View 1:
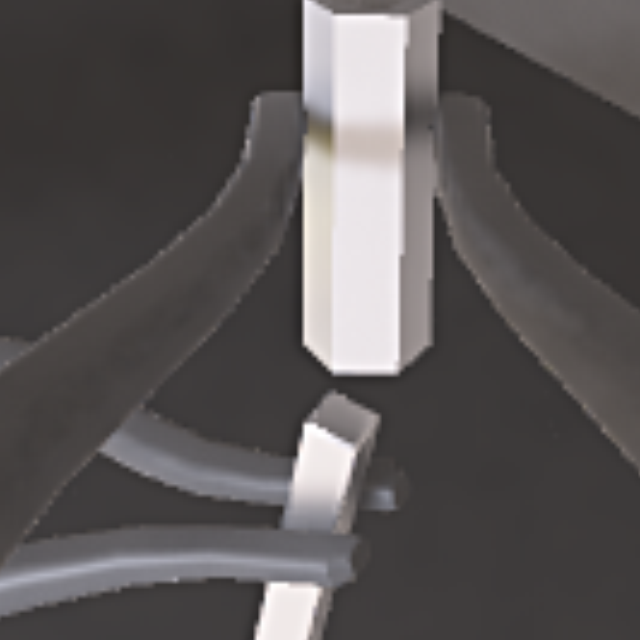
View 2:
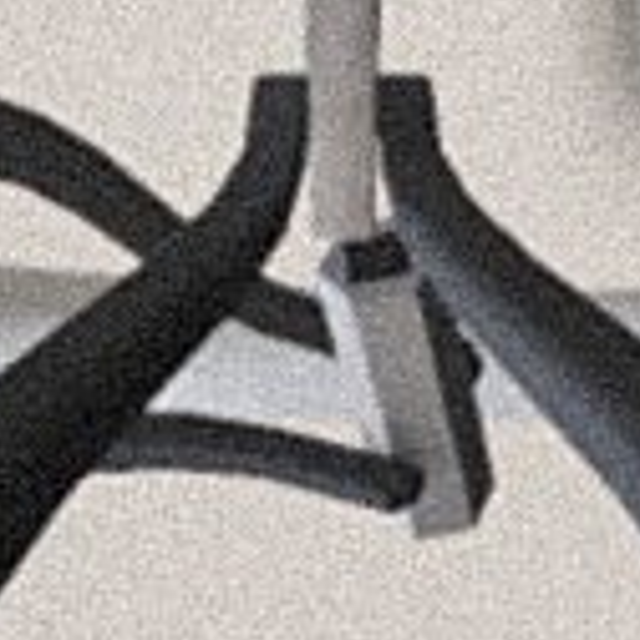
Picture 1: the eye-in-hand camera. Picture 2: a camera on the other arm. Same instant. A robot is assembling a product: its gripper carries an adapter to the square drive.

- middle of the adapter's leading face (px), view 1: (365, 345)
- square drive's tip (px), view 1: (343, 418)
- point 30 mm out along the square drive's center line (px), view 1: (394, 211)
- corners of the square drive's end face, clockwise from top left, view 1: (332, 391), (376, 414), (354, 446), (309, 423)
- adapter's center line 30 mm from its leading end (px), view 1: (370, 79)
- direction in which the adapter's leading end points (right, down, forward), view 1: [-0.01, 0.95, 0.32]
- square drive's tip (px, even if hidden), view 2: (342, 213)
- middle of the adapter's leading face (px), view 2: (377, 257)
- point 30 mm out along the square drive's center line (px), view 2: (342, 351)
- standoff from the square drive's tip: 8 mm
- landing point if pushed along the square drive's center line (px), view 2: (378, 218)
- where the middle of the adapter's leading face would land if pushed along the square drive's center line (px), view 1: (353, 395)
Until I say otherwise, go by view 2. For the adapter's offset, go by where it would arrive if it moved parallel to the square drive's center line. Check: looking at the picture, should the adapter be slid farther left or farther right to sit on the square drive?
Farther left
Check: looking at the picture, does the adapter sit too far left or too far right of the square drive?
Too far right
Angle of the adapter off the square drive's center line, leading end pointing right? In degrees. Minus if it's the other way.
-11.5
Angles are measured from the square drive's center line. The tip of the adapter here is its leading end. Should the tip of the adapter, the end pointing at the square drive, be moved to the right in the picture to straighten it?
Yes
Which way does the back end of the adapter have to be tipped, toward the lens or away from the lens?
Away from the lens
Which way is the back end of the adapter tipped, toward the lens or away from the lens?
Toward the lens
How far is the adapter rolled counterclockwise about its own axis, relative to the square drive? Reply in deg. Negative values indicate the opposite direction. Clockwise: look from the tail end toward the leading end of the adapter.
-6.1
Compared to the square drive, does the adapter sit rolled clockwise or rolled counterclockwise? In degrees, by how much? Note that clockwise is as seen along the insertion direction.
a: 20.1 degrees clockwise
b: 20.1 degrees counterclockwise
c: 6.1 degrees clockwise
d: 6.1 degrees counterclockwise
c
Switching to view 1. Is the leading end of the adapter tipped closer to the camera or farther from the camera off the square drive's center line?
closer
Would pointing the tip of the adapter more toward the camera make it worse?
Yes
